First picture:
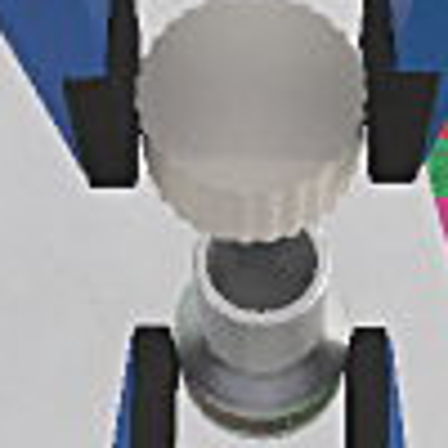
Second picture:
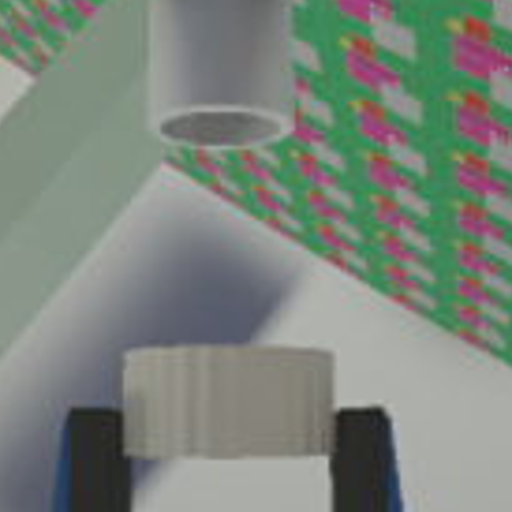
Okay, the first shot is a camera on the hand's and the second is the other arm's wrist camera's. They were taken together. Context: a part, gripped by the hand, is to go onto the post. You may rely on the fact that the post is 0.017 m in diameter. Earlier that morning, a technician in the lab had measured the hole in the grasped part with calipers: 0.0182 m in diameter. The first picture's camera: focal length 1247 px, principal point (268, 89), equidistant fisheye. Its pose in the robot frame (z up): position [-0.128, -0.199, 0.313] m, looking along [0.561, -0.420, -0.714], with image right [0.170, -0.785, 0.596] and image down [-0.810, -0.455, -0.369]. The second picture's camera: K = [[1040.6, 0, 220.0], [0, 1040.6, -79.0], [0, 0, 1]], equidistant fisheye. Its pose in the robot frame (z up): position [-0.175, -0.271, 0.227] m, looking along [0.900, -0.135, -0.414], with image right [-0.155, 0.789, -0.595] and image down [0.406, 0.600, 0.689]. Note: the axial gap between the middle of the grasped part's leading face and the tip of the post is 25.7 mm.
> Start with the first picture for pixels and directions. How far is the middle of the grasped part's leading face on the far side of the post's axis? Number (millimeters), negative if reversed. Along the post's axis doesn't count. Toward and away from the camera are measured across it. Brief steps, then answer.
The first picture: leading end at (252, 144), post at (261, 260)
The second picture: leading end at (229, 354), post at (220, 129)
Let g be the gap along the axis, d the offset away from the first picture's camera, and s the offset to the right in the first picture
s ≈ -0.9 mm
In the first picture it looks 12.3 mm out along the axis: 0.39 g + 0.92 d + 0.01 s = 12.3
In the second picture it looks 25.3 mm out along the axis: 0.96 g + 0.29 d + 0.01 s = 25.3
Solving: g = 25.6 mm, d = 2.5 mm
Answer: 2.5
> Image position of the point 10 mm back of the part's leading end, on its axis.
(251, 96)
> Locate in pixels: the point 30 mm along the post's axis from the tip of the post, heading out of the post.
(260, 146)
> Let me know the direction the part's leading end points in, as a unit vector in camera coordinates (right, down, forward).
[0.00, 0.51, 0.86]
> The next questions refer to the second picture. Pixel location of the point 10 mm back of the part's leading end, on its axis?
(229, 442)
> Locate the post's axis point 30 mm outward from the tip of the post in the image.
(220, 391)
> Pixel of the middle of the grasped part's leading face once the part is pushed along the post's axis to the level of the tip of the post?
(228, 136)
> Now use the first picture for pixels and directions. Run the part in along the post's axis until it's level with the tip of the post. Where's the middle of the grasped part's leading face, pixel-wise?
(254, 241)
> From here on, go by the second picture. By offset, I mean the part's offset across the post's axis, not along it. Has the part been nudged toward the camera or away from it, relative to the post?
Away from it
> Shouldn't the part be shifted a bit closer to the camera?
Yes
